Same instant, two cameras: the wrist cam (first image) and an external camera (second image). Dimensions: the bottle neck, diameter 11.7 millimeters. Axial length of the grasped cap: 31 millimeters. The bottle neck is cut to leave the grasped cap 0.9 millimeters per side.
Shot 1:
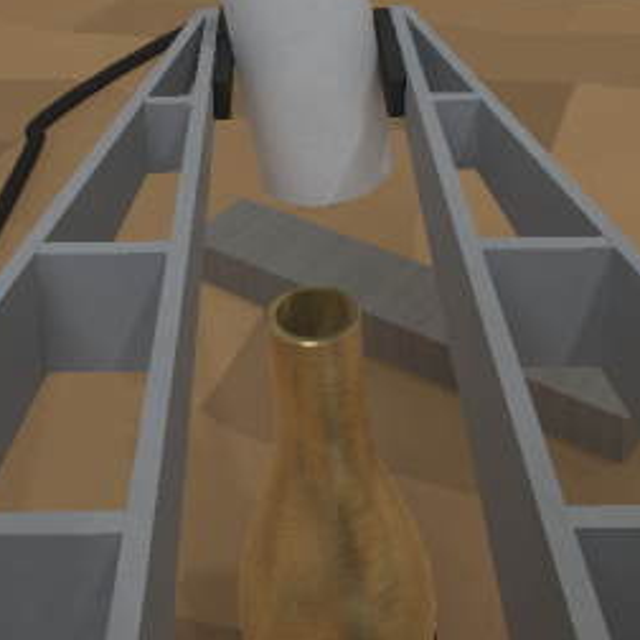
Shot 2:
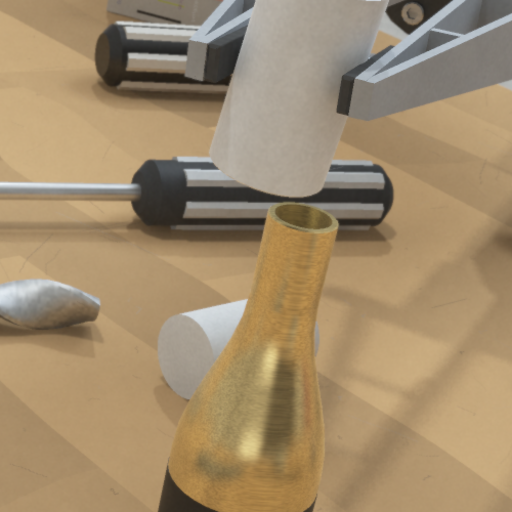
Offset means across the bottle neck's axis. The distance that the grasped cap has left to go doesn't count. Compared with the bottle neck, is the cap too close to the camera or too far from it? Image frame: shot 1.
Too far
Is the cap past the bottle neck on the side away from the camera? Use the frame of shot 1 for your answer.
Yes
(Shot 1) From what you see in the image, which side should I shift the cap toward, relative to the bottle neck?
The left
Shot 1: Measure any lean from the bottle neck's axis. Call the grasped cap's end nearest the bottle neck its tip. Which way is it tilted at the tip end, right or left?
right
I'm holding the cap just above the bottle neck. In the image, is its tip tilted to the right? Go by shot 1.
Yes
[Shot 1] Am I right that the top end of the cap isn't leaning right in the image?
Yes
